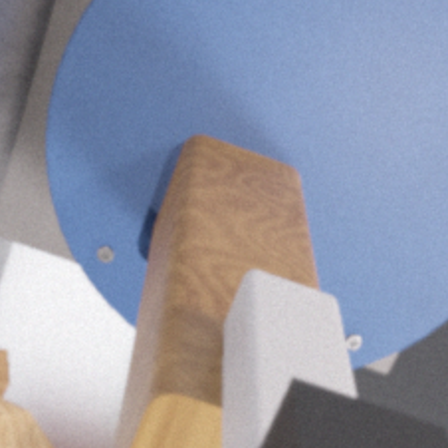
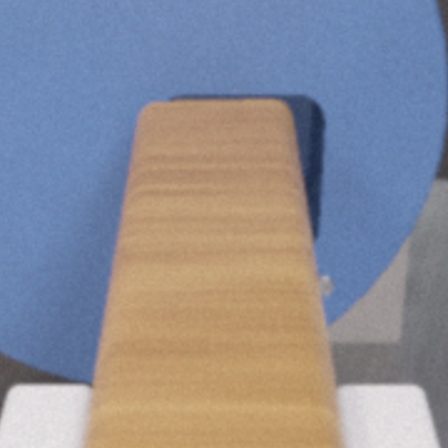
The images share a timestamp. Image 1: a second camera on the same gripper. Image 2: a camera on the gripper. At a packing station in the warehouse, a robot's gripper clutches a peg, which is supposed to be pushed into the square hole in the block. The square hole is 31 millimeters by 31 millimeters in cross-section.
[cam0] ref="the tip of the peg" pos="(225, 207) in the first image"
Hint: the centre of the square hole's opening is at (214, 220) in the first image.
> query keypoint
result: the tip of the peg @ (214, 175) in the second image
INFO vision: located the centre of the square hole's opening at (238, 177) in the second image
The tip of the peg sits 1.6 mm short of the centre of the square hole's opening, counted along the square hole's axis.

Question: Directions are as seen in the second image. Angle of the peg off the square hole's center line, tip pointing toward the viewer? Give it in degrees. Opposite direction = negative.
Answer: 0.0

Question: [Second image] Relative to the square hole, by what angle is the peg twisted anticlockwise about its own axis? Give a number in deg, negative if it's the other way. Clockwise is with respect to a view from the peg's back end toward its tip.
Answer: 0.5

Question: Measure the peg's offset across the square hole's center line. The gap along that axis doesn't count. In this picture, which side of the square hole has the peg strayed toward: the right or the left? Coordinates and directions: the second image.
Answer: It has strayed toward the left.

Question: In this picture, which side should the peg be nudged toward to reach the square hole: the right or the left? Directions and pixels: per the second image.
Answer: It should be nudged toward the right.
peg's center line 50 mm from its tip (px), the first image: (223, 295)
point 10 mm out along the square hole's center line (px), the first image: (214, 235)
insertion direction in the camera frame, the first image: [0.08, -0.52, 0.85]
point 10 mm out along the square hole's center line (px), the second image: (238, 197)
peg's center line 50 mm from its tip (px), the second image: (213, 288)
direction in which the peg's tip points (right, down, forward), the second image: [0.08, -0.52, 0.85]
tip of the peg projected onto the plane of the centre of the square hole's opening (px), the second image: (214, 172)
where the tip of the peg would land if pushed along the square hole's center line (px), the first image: (225, 204)

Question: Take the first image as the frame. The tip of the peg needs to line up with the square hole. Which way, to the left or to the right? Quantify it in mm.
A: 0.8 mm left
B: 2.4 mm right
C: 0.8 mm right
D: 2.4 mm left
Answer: D
